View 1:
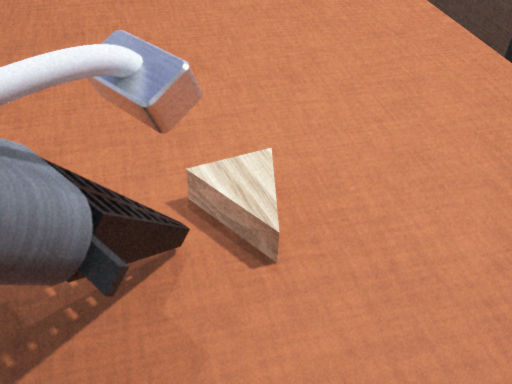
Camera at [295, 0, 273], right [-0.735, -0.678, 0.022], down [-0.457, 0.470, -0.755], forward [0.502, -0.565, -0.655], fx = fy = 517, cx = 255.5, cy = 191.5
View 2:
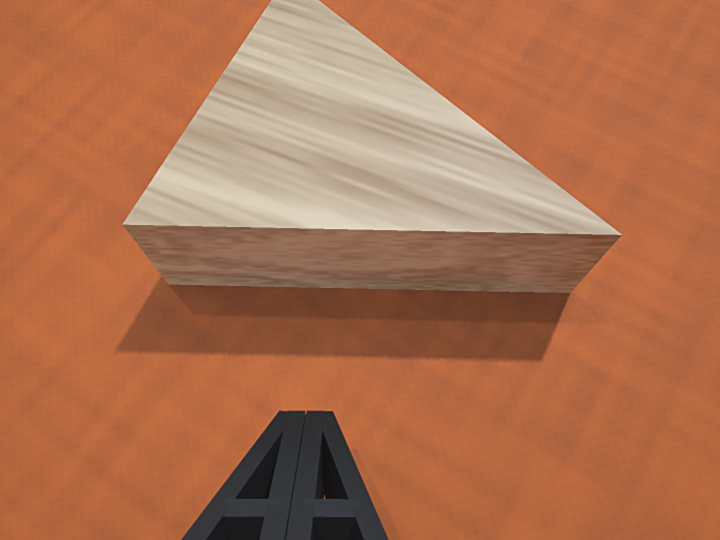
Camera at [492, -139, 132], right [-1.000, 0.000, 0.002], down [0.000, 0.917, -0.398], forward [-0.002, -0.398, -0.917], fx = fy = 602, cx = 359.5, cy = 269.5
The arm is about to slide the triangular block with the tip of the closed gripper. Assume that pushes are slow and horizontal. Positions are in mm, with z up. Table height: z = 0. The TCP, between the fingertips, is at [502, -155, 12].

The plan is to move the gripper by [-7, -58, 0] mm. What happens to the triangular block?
It slides along with almost no turn.

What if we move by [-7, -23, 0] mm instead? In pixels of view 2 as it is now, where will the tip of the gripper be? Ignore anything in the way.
[346, 324]
